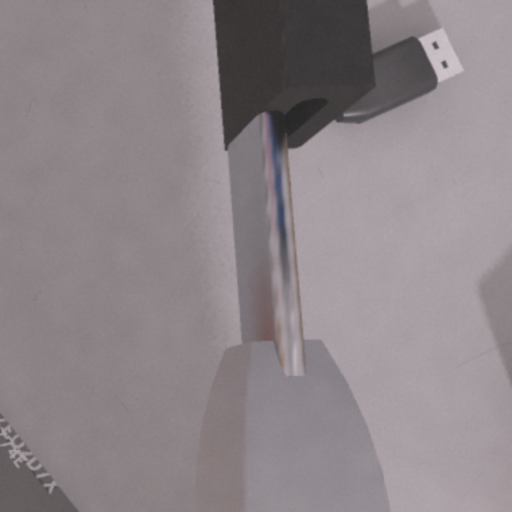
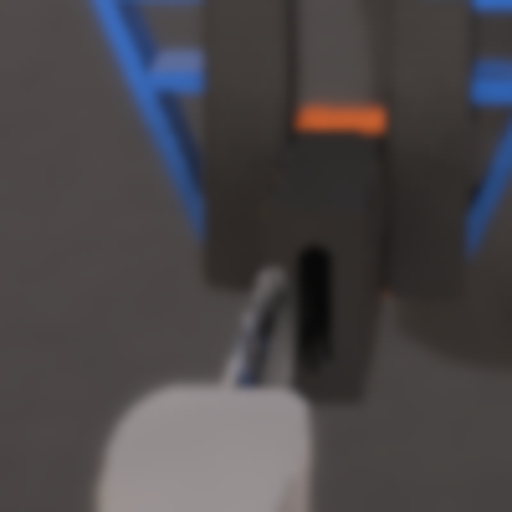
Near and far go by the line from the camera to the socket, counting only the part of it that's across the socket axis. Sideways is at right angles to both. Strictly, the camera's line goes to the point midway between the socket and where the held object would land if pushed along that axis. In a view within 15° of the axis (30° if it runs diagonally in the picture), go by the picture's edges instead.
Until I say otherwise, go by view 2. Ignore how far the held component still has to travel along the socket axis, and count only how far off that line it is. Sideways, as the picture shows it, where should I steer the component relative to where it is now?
Further right
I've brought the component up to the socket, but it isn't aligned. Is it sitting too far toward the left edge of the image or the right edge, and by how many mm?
The left edge, 2.3 mm
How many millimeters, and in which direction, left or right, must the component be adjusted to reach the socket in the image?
2.3 mm, right
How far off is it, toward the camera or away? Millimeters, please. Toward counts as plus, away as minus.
-2.2 mm
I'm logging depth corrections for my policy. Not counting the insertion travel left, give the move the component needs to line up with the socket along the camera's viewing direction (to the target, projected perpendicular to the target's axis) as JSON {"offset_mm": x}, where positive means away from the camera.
{"offset_mm": -2.2}
